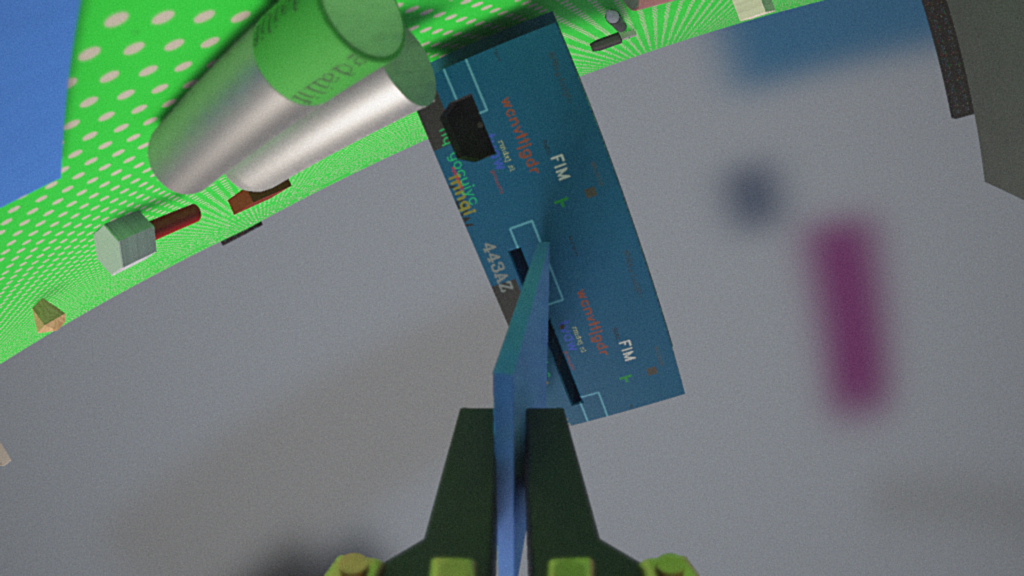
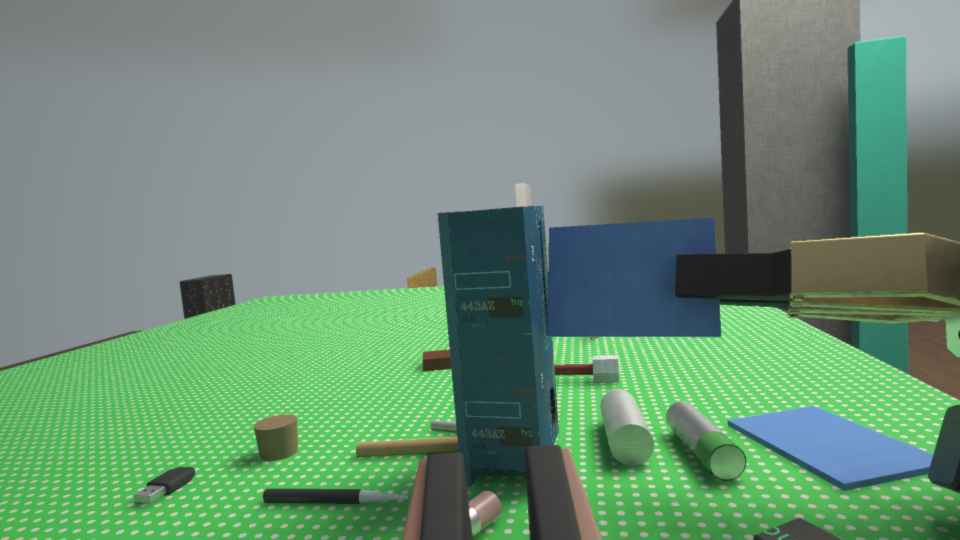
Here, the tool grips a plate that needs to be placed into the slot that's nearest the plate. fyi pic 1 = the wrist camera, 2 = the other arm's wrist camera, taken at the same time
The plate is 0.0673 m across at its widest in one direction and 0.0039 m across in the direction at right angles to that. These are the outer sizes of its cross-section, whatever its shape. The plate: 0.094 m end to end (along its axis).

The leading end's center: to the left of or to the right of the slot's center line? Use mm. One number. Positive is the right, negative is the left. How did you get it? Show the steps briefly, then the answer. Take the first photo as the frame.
Leading end at (542,329), slot at (548,330)
Gap along the axis ≈ 2.5 mm
Pushed straight in, it lands at (543,327)
Its miss has a component of 5.5 px to the left
Scale that way ≈ 2.66 px/mm
Offset = 5.5 / 2.66 = 2.1 mm
=> -2.1
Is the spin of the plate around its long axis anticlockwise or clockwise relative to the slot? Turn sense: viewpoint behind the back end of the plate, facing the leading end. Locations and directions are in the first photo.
Clockwise
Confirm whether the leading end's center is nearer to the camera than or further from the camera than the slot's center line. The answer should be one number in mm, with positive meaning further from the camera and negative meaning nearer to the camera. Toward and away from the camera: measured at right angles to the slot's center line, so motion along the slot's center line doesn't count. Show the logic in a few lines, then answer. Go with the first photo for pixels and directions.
The first photo: leading end at (542,329), slot at (548,330)
The second photo: leading end at (548,281), slot at (543,278)
Let g be the gap along the axis, d the offset away from the first photo's camera, and s the offset to the right in the first photo
s ≈ -2.1 mm
In the first photo it looks 0.0 mm out along the axis: 0.43 g + 0.9 d + 0.01 s = 0.0
In the second photo it looks 2.7 mm out along the axis: 0.98 g + 0.08 d - 0.18 s = 2.7
Solving: g = 2.5 mm, d = -1.2 mm
=> -1.2
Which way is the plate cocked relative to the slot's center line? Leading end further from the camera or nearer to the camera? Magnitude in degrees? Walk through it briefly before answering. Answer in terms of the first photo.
Leading end at (542,329)
50 mm back along its center line: (527,401)
If it were straight, that would be at (526,402)
The difference has a component of 2.2 px nearer to the camera
At about 2.89 px/mm, that's 2.2 / 2.89 = 0.8 mm
Its back end leans asin(0.8 / 50) = 1° that way, so its leading end points further from the camera
=> Further, 1°
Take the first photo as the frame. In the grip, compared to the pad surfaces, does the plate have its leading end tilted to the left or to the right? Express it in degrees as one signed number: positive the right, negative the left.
8
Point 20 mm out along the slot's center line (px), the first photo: (543,355)
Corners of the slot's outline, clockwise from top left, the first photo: (509,251), (520,247), (582,401), (572,404)
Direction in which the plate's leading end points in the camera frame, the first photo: [0.14, -0.34, 0.93]
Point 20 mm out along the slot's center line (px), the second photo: (577,276)
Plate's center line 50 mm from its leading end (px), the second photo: (634,278)
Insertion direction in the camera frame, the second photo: [-0.95, 0.05, 0.31]
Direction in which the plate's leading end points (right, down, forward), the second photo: [-0.95, 0.04, 0.32]
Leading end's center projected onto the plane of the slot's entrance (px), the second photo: (544,281)
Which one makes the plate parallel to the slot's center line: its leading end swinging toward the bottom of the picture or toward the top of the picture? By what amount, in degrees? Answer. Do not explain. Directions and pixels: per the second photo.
Down, 1°
